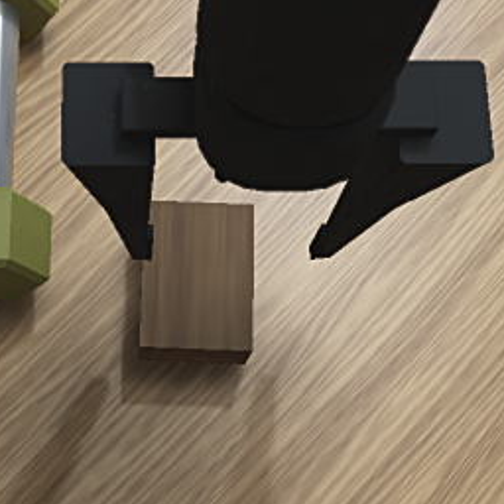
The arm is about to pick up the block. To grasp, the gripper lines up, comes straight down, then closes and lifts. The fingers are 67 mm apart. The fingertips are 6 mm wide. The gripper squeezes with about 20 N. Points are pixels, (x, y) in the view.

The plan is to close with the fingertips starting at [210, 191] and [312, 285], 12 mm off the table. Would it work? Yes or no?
No
